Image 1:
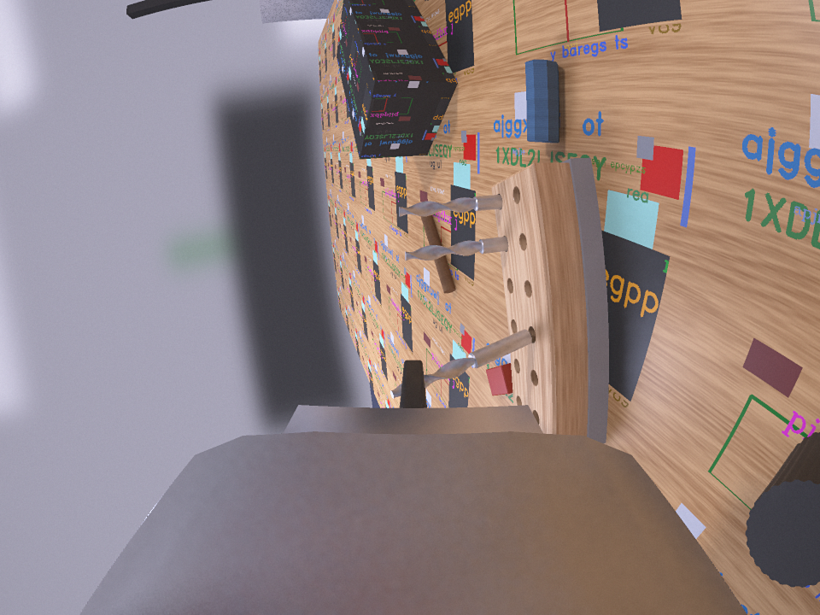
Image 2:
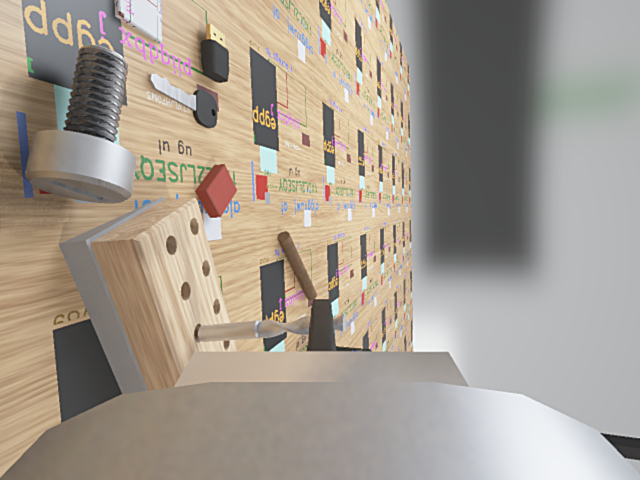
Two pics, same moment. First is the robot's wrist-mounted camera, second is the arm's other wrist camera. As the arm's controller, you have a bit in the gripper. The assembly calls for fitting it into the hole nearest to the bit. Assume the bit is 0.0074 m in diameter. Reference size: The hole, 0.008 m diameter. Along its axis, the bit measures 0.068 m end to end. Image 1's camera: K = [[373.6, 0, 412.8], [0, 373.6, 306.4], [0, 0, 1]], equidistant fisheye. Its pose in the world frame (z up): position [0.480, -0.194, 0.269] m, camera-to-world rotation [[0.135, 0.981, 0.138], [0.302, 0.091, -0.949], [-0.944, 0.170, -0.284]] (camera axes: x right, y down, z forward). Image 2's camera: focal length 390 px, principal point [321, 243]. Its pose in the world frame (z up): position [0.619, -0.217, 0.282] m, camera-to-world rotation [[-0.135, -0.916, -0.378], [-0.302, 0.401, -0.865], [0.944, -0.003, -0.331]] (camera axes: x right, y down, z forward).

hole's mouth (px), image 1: [531, 334]
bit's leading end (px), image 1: [528, 335]
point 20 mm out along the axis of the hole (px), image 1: [492, 342]
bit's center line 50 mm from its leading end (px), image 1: [431, 378]
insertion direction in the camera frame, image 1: [0.98, -0.15, 0.12]
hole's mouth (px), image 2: [198, 333]
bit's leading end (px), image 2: [202, 333]
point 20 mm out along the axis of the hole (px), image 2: [240, 331]
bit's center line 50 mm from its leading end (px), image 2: [302, 325]
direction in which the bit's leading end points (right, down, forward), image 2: [-0.91, 0.15, 0.39]
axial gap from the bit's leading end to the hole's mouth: 2.1 mm
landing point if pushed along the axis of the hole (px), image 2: [198, 333]
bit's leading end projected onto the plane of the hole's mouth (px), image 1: [532, 335]
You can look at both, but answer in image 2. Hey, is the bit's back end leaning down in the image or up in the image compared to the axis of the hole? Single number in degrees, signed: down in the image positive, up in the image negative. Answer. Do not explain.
-2
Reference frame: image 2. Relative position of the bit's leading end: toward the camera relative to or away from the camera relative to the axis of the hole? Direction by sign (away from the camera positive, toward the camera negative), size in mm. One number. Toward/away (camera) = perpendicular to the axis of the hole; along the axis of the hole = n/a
-0.6
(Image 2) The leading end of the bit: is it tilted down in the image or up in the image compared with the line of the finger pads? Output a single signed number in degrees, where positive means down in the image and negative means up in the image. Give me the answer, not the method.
14
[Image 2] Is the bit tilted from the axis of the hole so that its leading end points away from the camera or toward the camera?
away
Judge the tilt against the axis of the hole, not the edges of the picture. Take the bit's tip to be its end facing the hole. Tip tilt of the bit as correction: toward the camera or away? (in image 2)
As correction, the tip should be tilted 13° toward the camera.
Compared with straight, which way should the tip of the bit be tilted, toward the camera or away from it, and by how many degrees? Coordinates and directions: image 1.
Toward the camera, 7°
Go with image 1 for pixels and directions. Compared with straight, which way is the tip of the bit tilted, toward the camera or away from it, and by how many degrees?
Away from the camera, 7°
